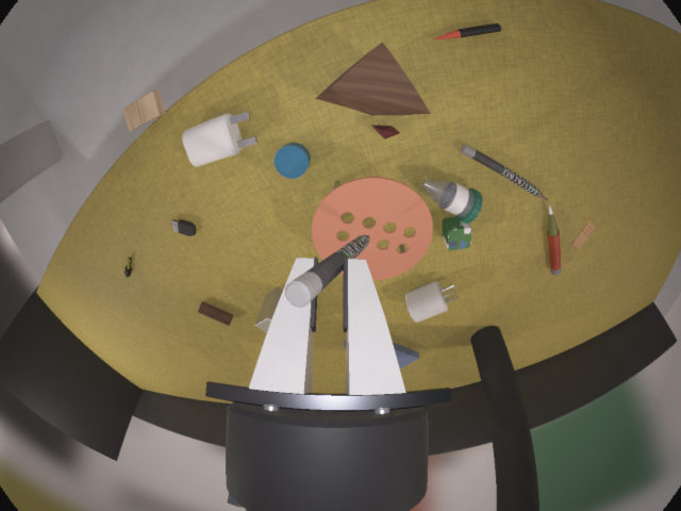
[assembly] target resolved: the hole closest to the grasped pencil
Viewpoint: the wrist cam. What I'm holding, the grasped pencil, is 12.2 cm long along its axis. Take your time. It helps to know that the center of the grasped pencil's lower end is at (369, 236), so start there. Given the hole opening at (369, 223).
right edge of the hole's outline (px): (375, 222)
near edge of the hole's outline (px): (368, 217)
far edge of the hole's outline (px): (369, 228)
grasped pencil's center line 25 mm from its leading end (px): (362, 241)
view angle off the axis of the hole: 31°
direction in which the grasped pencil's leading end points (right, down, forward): [0.29, -0.22, 0.93]
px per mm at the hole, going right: 1.3
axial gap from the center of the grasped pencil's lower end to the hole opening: 10 mm
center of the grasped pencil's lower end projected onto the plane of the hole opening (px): (368, 228)
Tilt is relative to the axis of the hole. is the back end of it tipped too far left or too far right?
left
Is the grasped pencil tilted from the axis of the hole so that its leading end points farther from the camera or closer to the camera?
farther
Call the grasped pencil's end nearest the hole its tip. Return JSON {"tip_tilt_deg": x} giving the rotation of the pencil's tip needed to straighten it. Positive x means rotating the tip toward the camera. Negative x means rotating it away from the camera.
{"tip_tilt_deg": 26}
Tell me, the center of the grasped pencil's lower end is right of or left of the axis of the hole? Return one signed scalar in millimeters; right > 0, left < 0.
-1
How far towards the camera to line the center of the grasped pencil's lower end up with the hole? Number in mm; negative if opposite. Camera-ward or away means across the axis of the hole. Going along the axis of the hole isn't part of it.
5
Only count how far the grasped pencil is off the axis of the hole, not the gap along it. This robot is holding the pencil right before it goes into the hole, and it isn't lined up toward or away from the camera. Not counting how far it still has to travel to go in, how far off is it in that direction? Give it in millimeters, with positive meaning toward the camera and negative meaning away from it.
-5 mm
